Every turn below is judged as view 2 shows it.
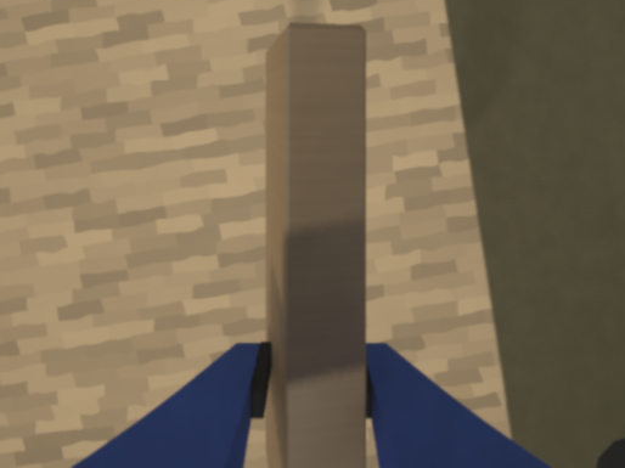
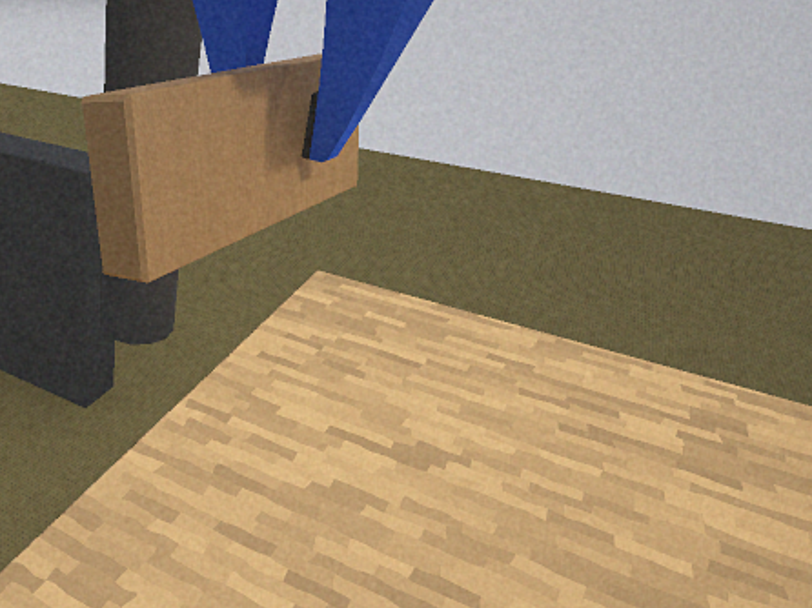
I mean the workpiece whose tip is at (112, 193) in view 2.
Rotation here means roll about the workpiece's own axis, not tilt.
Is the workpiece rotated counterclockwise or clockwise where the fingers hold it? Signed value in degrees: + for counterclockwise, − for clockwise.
11
